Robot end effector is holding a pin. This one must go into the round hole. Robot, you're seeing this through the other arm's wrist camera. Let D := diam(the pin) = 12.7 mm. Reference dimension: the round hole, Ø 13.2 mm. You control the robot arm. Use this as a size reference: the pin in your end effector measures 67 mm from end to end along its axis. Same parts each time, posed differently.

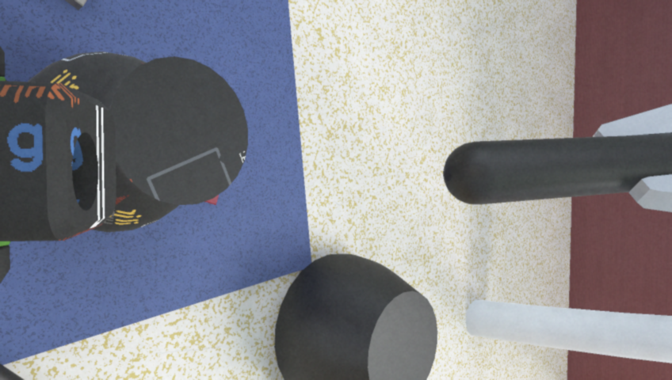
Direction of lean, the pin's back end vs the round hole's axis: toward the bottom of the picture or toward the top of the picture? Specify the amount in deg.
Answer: up, 4°
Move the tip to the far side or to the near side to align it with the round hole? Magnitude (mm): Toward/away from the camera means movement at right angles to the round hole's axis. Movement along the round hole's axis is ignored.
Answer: near side, 0.2 mm
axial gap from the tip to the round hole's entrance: 65.2 mm

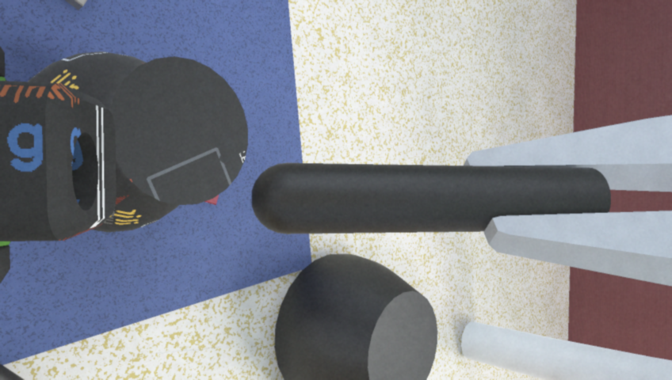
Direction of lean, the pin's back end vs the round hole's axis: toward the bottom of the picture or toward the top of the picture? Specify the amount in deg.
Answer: 0°
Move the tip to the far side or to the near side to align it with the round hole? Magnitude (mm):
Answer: far side, 2.4 mm
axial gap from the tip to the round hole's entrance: 27.4 mm

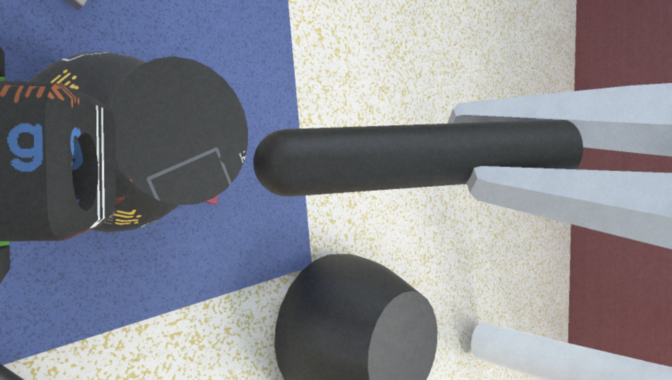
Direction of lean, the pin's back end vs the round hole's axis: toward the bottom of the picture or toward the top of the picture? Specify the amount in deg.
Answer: up, 4°
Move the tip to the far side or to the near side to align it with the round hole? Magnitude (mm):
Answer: near side, 1.4 mm
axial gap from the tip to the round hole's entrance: 27.8 mm

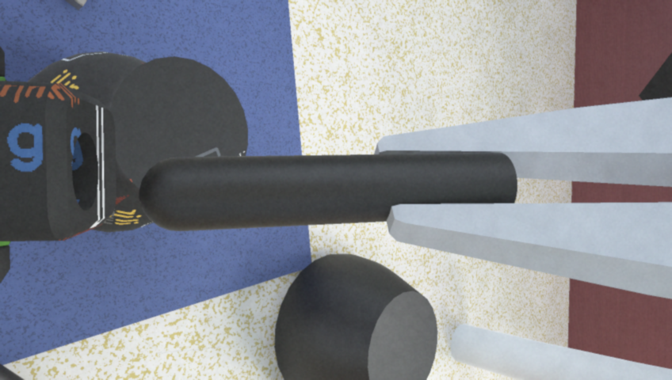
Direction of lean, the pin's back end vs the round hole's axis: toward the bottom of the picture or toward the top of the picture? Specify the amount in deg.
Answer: up, 2°
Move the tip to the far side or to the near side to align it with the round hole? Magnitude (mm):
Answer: far side, 2.5 mm
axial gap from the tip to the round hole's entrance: 9.1 mm

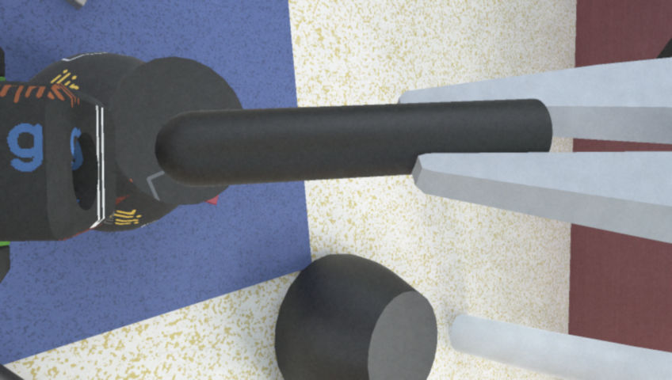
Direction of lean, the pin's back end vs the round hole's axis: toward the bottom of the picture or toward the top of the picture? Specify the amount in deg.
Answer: up, 4°
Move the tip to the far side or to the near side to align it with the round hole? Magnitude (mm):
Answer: far side, 4.0 mm
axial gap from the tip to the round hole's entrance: 12.0 mm

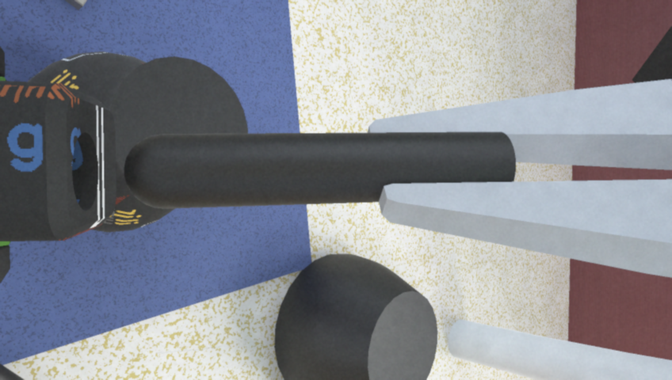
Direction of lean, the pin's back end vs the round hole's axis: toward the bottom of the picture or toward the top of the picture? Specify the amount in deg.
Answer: up, 2°
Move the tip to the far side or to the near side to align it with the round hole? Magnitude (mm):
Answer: far side, 2.2 mm
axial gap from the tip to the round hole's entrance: 6.8 mm

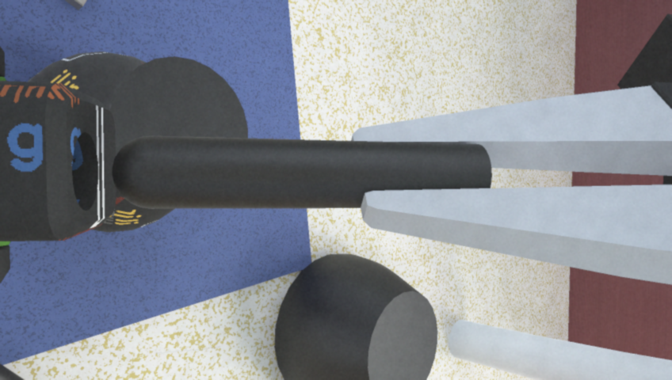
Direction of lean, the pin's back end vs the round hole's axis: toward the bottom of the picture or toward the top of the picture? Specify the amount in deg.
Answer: 0°
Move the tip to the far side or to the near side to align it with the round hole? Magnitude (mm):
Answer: 0.0 mm
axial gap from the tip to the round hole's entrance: 4.3 mm

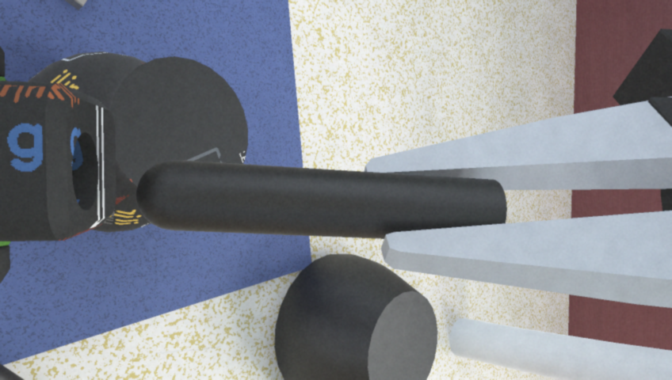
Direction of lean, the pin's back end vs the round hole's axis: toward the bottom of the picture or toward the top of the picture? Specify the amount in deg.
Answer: down, 3°
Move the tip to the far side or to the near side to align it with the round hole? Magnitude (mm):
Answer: near side, 2.4 mm
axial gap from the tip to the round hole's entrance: 7.7 mm
